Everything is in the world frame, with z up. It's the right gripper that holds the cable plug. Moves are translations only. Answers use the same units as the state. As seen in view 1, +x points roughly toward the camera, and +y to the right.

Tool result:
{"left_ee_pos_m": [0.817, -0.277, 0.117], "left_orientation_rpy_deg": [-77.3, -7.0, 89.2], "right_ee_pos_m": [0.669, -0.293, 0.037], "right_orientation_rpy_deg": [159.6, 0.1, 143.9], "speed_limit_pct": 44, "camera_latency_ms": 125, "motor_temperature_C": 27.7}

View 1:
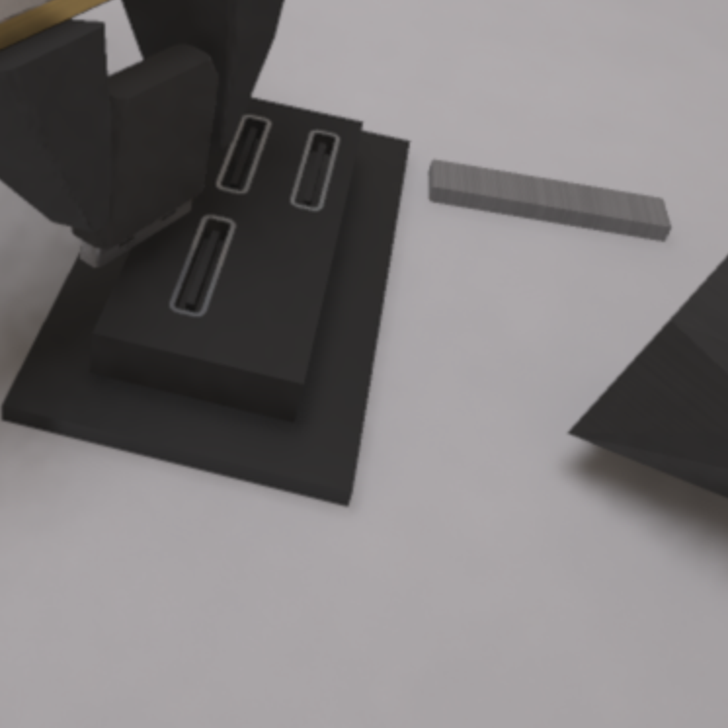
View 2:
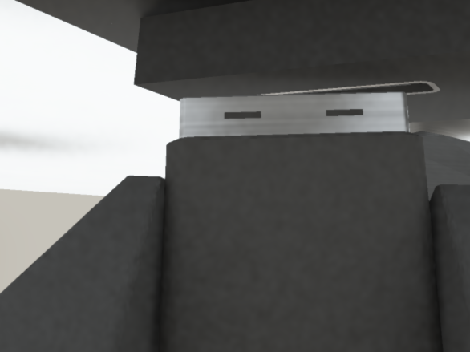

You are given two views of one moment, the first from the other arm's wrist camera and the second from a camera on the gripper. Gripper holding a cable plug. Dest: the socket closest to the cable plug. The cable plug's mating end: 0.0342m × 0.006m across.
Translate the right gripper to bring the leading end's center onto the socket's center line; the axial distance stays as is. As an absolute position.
[0.672, -0.277, 0.037]
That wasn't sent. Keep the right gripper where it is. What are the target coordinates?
[0.669, -0.293, 0.037]
